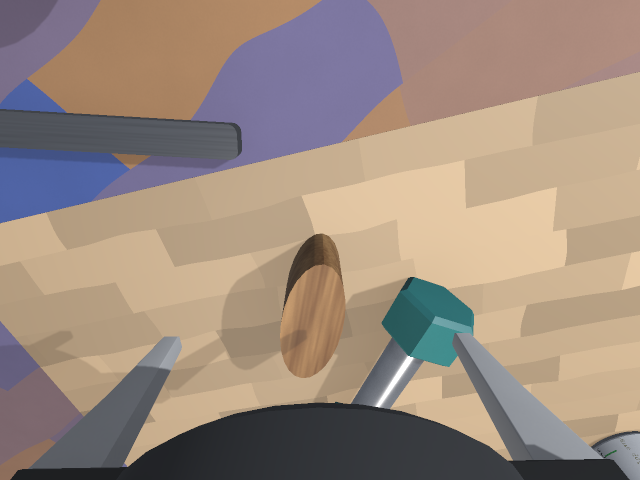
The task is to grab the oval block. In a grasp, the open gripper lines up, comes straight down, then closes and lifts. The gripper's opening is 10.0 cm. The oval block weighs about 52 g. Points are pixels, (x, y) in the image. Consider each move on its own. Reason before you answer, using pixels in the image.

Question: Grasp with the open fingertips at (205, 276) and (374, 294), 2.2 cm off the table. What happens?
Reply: Way in: clear.
The fingers overlap it by 1.6 cm from their tips.
Width at the pads: 3.2 cm
Once gripped, the pads press on it about 10° from head-on.
Weight: about 52 g
Center of mass: (312, 305), 1.5 cm horizontally from the middle of where it's gripped
The pads can hold that.
Answer: It's held firmly, and lifts cleanly.

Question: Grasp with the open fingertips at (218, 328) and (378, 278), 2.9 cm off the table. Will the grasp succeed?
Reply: Way in: clear.
The fingers overlap it by 1.0 cm from their tips.
Width at the pads: 3.6 cm
Once gripped, the pads press on it about 10° from head-on.
Weight: about 52 g
Center of mass: (312, 305), 1.2 cm horizontally from the middle of where it's gripped
The pads can hold that.
Answer: Yes
